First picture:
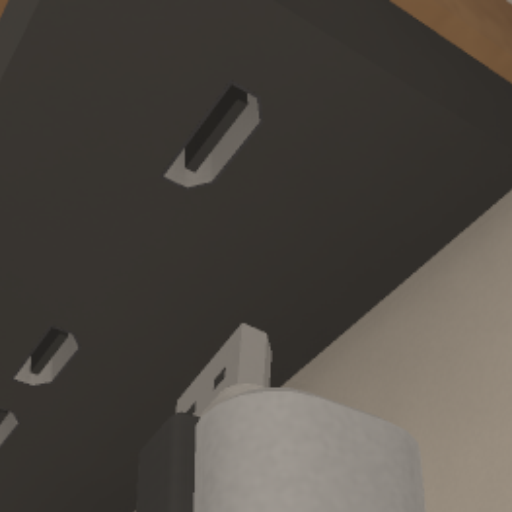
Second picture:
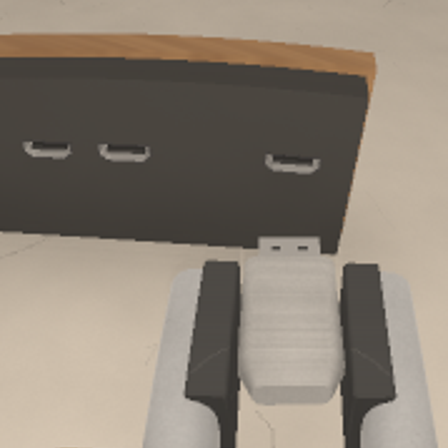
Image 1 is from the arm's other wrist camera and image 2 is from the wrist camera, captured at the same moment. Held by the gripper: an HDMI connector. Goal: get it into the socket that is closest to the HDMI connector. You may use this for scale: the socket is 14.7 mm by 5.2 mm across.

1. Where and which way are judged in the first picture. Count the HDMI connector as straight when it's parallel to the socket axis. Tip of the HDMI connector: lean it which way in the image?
Left
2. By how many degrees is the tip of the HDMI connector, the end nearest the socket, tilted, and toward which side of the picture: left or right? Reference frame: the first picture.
5° to the right
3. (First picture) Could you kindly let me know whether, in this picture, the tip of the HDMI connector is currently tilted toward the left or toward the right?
The tip is tilted toward the right.
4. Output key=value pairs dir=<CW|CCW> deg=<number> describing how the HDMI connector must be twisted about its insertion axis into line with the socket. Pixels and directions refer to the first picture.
dir=CW deg=4
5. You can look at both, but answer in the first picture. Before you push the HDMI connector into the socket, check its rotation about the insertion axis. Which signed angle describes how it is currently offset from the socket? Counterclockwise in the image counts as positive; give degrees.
+4°
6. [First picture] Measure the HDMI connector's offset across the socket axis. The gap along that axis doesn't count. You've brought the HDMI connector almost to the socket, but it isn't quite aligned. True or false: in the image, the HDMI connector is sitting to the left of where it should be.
False
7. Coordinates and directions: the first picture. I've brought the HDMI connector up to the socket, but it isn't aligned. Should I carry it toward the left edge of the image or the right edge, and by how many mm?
The left edge, 0.7 mm
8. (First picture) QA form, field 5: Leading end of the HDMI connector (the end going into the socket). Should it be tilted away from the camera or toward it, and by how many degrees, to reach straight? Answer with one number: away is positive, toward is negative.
-4°
